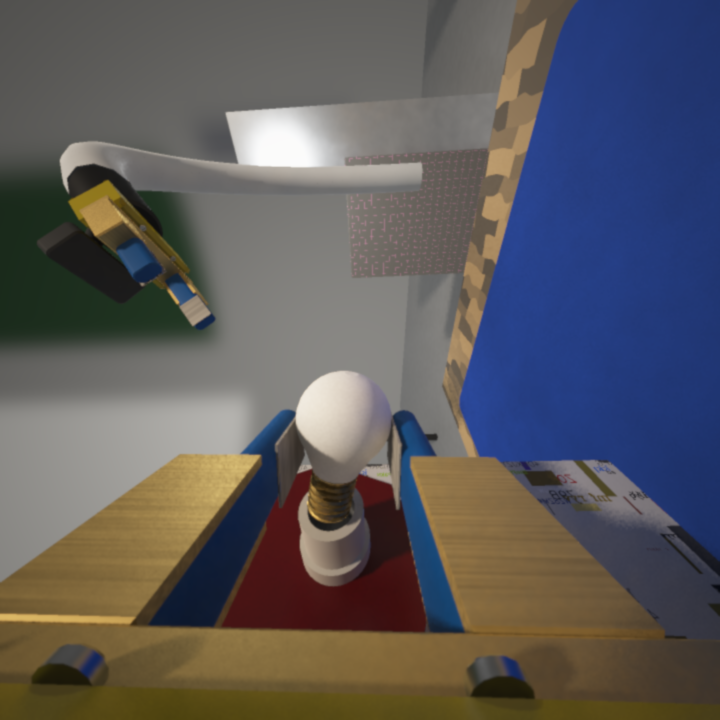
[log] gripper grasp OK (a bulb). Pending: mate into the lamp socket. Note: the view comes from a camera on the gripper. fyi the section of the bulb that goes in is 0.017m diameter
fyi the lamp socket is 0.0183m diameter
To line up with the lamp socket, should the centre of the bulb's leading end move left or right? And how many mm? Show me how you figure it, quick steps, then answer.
Leading end at x=328, y=506, lamp socket at x=331, y=507
Gap along the axis ≈ 2.5 mm
Pushed straight in, it lands at x=329, y=510
Its miss has a component of 2.1 px left
Scale that way ≈ 2.64 px/mm
Offset = 2.1 / 2.64 = 0.8 mm
Answer: right, 0.8 mm
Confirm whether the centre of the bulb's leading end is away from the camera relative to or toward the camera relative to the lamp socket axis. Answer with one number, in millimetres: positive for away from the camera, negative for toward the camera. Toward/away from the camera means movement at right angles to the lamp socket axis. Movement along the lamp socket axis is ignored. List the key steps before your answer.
Leading end at x=328, y=506, lamp socket at x=331, y=507
Gap along the axis ≈ 2.5 mm
Pushed straight in, it lands at x=329, y=510
Its miss has a component of 2.5 px toward the camera
Scale that way ≈ 2.36 px/mm
Offset = 2.5 / 2.36 = 1.1 mm
Answer: -1.1
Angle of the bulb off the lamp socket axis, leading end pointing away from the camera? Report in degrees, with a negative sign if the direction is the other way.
-10
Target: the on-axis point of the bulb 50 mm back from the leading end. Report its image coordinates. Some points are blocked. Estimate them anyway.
x=350, y=382
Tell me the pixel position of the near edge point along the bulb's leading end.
x=332, y=523
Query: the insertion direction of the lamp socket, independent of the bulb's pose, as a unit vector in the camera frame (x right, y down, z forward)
[0.05, 0.89, 0.45]
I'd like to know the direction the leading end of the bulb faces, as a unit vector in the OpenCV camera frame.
[-0.17, 0.96, 0.24]
